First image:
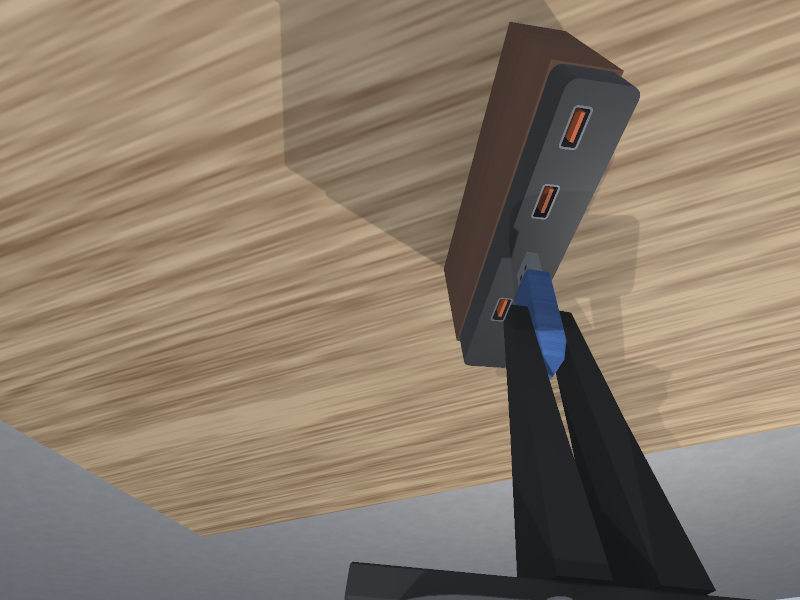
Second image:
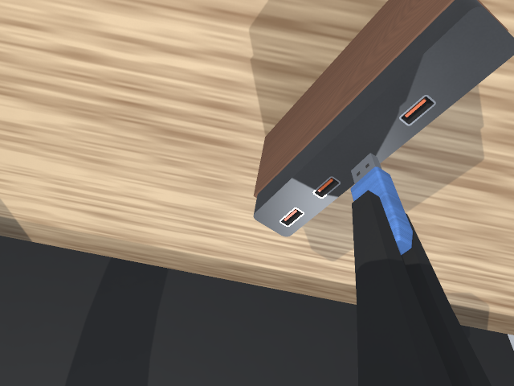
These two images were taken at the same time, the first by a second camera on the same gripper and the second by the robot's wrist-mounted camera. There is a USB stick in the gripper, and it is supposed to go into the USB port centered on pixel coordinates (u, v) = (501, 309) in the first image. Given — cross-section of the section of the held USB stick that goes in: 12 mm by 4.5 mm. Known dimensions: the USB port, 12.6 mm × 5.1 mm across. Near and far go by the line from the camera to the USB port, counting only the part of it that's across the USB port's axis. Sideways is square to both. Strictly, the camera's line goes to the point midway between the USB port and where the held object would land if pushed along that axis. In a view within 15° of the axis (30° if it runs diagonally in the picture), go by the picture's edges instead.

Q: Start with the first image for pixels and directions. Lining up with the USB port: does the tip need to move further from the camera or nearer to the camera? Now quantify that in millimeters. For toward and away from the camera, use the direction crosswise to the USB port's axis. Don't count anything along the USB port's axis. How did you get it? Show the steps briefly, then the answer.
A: The first image: tip at (527, 264), USB port at (501, 309)
The second image: tip at (363, 164), USB port at (417, 110)
Let g be the gap along the axis, d the offset away from the first image's camera, and s the offset to the right in the first image
s ≈ 15.8 mm
In the first image it looks -14.3 mm out along the axis: 0.71 g + 0.7 d - 0.04 s = -14.3
In the second image it looks 13.2 mm out along the axis: 0.53 g - 0.71 d - 0.47 s = 13.2
Solving: g = 5.4 mm, d = -25.0 mm
Answer: Further, 25.0 mm
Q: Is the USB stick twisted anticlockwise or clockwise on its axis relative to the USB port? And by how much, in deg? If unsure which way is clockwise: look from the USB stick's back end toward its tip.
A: Anticlockwise, 1 deg
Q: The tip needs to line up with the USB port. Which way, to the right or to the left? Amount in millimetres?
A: Left, 15.8 mm
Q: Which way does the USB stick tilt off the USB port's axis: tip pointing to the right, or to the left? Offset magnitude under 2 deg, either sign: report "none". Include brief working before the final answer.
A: Tip at (527, 264)
30 mm back along its center line: (538, 320)
If it were straight, that would be at (549, 318)
The difference has a component of 11.4 px to the left
At about 3.08 px/mm, that's 11.4 / 3.08 = 3.7 mm
Its back end leans asin(3.7 / 30) = 7° that way, so its tip points to the right
Answer: Right
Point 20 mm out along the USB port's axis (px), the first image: (511, 343)
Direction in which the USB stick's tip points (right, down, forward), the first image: [0.08, -0.70, 0.71]
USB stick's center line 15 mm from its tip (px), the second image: (371, 186)
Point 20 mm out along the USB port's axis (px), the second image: (427, 137)
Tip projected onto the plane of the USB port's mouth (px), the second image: (363, 156)
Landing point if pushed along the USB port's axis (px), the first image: (523, 255)
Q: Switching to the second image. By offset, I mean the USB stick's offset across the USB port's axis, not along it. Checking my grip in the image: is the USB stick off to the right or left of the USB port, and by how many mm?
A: Left, 25.2 mm
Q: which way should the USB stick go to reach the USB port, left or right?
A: right
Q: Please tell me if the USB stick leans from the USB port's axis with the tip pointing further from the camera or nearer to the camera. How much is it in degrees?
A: Nearer, 3 deg
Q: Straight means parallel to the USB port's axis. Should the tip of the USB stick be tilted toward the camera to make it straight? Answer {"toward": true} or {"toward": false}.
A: {"toward": false}
